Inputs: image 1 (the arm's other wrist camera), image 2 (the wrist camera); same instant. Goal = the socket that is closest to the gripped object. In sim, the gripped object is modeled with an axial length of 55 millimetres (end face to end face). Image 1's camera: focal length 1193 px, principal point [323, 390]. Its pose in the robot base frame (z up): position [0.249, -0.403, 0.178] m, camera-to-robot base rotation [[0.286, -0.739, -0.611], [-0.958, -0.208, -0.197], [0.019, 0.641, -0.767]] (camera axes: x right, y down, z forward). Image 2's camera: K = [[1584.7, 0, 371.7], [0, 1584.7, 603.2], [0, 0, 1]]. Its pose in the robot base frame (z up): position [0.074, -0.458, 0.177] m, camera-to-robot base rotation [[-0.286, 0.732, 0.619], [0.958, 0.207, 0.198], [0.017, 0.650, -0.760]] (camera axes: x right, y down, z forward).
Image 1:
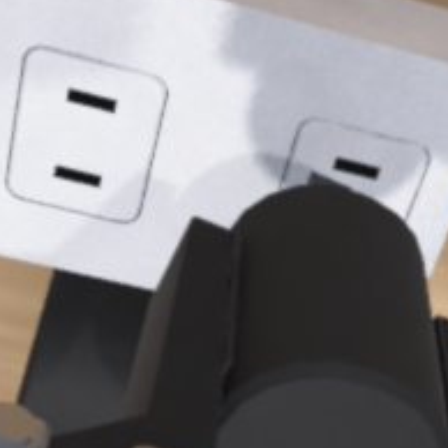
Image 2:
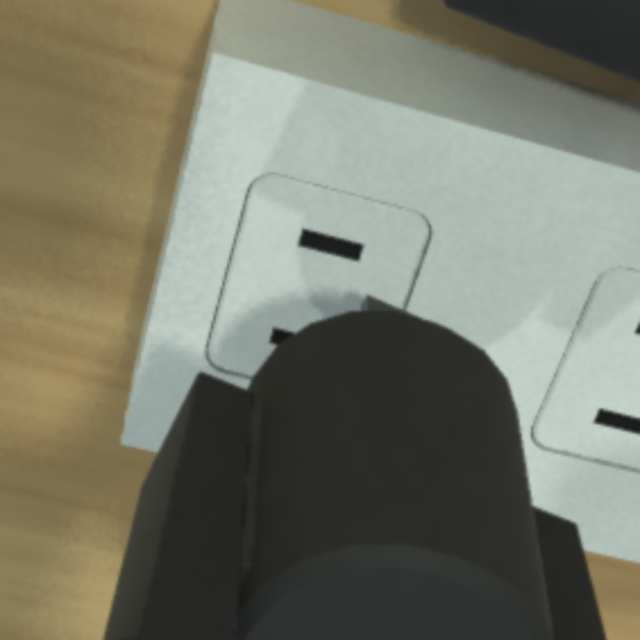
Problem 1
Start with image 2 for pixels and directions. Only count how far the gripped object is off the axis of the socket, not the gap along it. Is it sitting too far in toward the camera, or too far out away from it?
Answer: Too far out away from it

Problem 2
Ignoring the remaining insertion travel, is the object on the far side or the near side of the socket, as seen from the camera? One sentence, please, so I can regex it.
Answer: It is on the far side.

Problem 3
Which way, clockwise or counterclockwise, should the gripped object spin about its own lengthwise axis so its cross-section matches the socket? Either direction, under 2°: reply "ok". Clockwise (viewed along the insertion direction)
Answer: counterclockwise

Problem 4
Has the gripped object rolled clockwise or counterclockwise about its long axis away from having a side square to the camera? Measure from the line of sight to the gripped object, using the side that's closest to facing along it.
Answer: clockwise
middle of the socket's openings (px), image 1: [343, 204]
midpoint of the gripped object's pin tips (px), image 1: [309, 216]
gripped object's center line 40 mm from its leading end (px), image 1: [312, 395]
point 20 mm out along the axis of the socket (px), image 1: [348, 279]
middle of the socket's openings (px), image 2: [315, 294]
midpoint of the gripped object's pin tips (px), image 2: [363, 356]
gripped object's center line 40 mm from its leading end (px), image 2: [370, 592]
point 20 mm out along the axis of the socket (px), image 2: [313, 393]
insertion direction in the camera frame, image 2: [-0.02, -0.65, 0.76]
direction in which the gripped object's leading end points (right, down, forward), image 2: [-0.02, -0.65, 0.76]
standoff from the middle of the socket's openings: 0.0082 m
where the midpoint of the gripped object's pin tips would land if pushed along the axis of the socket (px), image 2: [362, 317]
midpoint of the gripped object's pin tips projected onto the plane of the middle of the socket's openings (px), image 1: [309, 187]

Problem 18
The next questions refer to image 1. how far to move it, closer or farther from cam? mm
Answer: farther, 3.1 mm

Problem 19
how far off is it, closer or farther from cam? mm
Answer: closer, 3.1 mm
